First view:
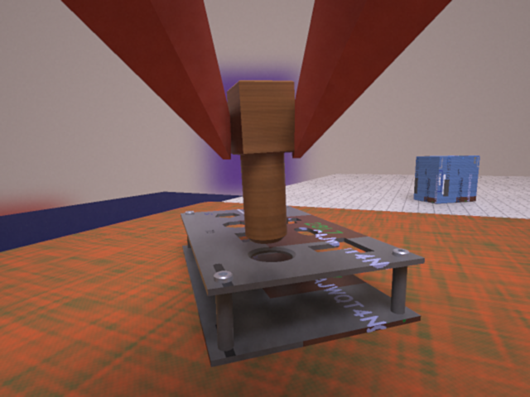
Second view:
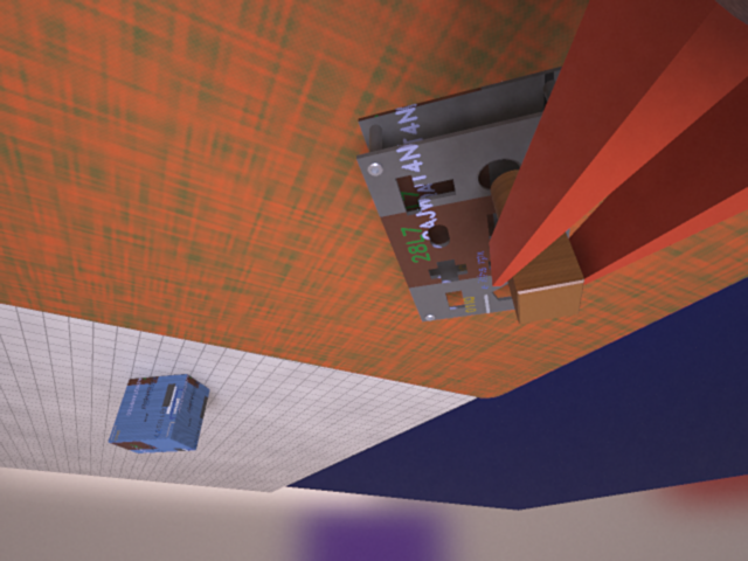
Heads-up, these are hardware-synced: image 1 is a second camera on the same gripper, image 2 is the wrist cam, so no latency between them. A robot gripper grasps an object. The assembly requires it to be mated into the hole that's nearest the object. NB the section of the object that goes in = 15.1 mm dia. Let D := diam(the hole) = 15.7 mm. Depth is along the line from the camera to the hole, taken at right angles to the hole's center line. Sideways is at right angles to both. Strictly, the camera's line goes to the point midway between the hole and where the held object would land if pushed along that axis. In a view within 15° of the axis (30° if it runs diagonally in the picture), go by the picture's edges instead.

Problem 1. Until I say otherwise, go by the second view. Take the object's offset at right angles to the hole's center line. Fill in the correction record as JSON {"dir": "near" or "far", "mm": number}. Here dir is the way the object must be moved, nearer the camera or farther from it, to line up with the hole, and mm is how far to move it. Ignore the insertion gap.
{"dir": "far", "mm": 3}
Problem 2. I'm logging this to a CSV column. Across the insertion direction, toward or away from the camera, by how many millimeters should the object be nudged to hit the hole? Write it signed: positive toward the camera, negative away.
-3
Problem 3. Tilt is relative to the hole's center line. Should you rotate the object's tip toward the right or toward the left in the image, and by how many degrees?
Toward the right, 3°
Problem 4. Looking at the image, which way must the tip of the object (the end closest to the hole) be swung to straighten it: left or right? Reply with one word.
right
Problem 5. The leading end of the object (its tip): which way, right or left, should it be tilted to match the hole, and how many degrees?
Right, 3°
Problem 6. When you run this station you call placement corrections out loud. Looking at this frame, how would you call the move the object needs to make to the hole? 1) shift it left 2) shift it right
1
